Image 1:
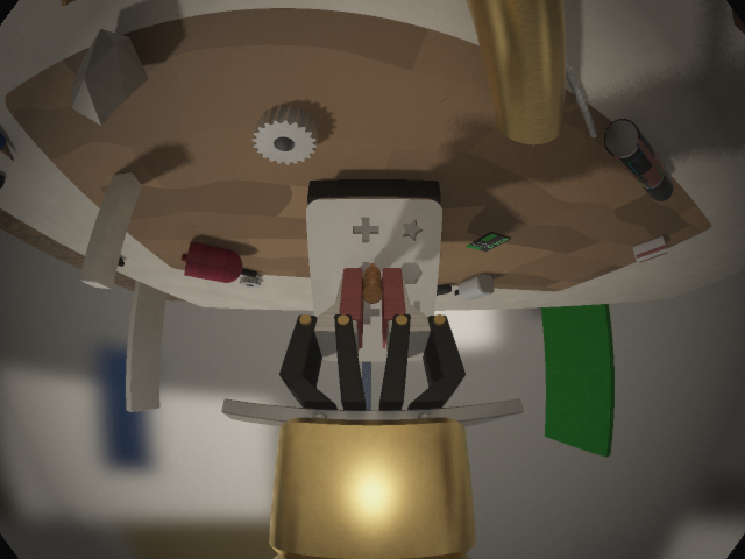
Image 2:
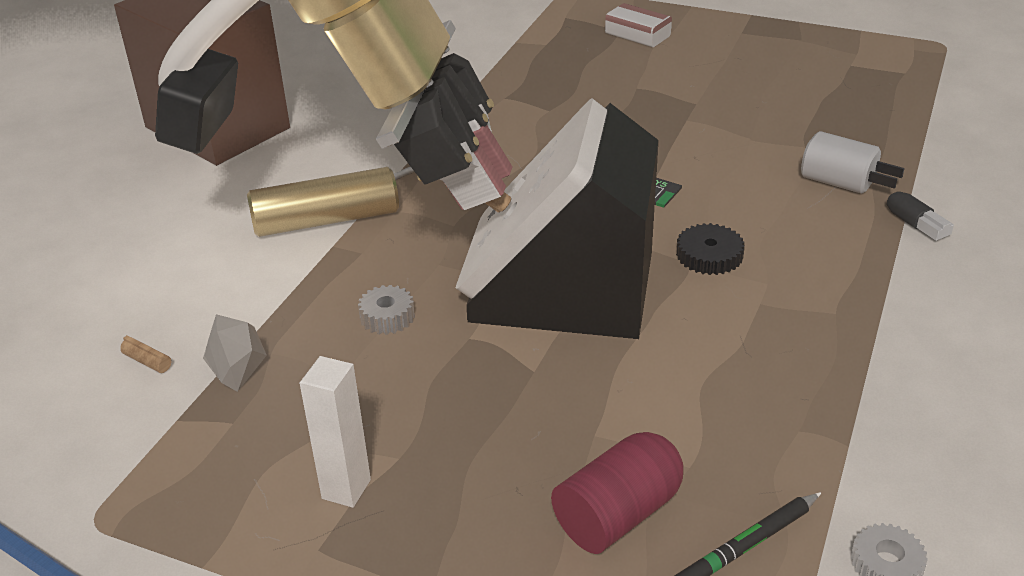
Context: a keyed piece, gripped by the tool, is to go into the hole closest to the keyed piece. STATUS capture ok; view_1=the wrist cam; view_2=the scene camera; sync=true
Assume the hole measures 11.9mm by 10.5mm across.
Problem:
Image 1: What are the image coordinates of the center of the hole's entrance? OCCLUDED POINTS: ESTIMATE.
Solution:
(366, 273)

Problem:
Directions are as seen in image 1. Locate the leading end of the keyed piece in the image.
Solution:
(372, 273)

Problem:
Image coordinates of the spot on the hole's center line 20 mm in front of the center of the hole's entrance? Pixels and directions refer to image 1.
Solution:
(365, 288)

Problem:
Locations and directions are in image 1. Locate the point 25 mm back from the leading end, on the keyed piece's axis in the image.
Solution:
(372, 292)

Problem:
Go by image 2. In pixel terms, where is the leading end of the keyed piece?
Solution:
(506, 204)

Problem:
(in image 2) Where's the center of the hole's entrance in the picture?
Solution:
(510, 210)

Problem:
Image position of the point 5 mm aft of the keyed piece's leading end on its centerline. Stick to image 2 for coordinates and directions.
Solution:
(498, 199)

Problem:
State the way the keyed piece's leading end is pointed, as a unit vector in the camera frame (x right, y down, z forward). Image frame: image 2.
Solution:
[0.79, 0.55, 0.25]

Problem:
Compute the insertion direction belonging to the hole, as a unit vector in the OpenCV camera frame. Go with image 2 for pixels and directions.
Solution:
[0.79, 0.55, 0.25]

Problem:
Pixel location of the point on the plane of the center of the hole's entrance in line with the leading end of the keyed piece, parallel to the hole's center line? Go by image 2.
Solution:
(510, 207)

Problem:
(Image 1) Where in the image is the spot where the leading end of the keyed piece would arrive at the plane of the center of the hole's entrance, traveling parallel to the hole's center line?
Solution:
(372, 271)

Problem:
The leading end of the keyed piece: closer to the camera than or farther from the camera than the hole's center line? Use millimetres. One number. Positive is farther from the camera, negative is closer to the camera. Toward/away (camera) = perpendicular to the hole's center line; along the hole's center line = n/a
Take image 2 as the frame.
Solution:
3.4
